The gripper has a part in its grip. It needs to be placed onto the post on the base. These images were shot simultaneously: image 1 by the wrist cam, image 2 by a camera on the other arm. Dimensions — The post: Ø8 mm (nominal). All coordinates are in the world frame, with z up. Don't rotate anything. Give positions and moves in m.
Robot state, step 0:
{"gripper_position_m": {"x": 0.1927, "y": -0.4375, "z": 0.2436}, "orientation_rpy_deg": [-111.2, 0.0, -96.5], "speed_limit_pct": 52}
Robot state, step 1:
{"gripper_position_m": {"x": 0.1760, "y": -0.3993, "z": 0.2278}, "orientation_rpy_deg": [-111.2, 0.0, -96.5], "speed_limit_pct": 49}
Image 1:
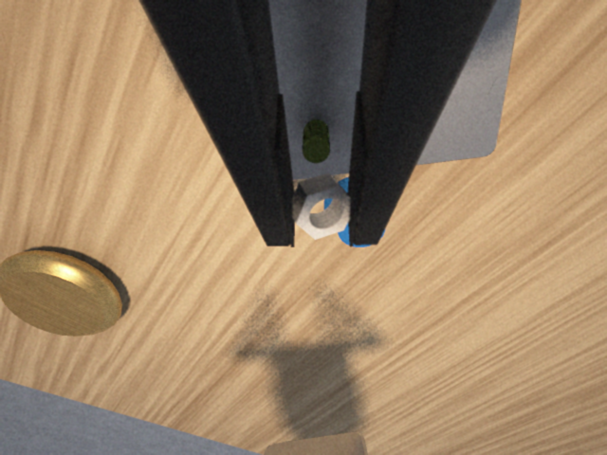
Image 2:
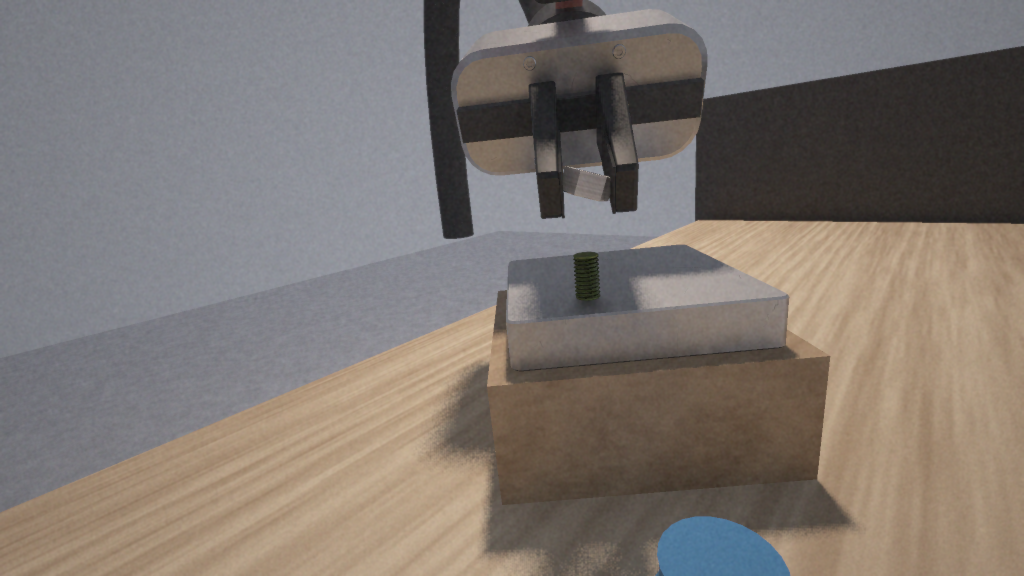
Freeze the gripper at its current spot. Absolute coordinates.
{"x": 0.1760, "y": -0.3993, "z": 0.2278}
